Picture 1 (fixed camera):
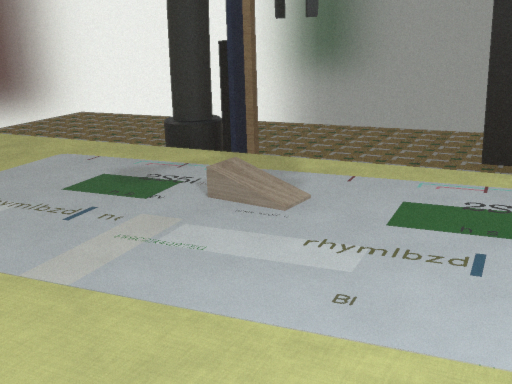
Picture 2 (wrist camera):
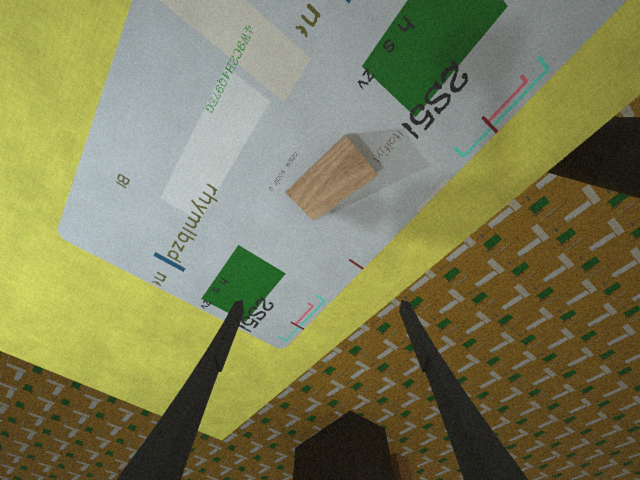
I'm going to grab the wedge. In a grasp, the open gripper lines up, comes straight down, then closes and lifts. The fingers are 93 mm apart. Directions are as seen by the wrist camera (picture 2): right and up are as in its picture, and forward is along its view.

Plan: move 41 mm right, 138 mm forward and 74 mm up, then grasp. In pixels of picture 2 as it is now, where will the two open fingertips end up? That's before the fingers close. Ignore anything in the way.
(315, 208) and (398, 208)

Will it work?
No.

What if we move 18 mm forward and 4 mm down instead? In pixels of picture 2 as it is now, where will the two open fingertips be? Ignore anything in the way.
(251, 304) and (391, 304)

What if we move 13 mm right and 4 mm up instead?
(266, 299) and (422, 299)

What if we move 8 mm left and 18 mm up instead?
(230, 276) and (386, 276)

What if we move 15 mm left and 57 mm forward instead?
(245, 288) and (359, 287)

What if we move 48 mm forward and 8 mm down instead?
(261, 300) and (381, 300)

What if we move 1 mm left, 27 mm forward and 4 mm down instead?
(254, 301) and (387, 301)

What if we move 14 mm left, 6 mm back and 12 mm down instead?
(216, 329) and (378, 329)

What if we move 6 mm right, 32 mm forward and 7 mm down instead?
(264, 304) and (394, 304)
